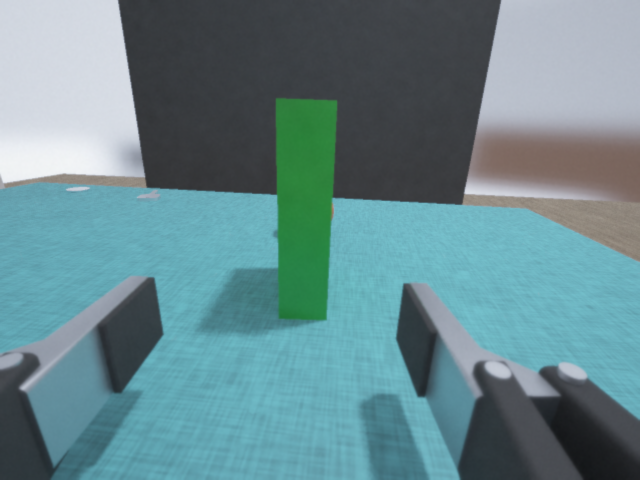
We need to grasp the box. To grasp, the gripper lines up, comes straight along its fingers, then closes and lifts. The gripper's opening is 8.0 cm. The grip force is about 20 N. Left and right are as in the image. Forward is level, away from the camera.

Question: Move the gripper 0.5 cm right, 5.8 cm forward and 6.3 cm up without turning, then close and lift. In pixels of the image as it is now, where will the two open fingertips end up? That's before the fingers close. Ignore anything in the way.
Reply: (213, 110) and (395, 116)

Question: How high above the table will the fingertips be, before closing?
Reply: 9.5 cm

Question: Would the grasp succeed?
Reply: Yes.
